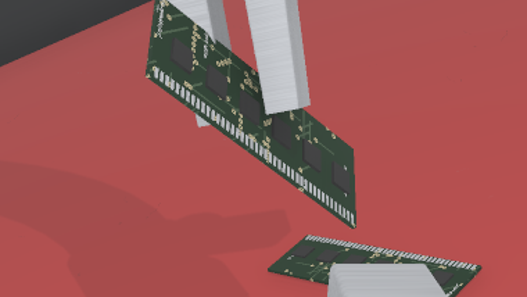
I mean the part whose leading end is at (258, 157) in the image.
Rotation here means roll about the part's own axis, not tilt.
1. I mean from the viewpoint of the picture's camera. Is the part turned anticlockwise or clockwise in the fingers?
anticlockwise
